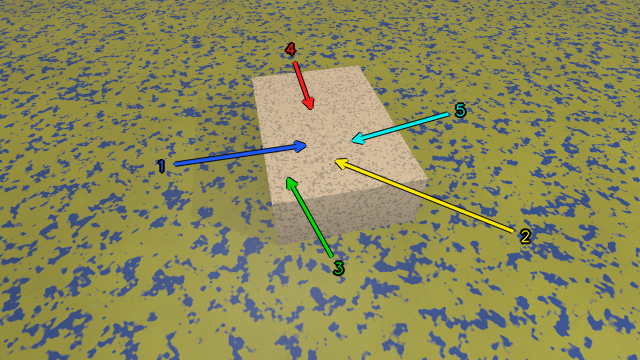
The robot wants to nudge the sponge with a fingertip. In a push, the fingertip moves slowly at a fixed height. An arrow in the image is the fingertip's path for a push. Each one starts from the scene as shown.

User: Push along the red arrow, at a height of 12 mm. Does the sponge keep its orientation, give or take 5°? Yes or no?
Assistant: Yes

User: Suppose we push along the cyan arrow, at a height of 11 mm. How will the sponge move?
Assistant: It slides along with almost no turn.
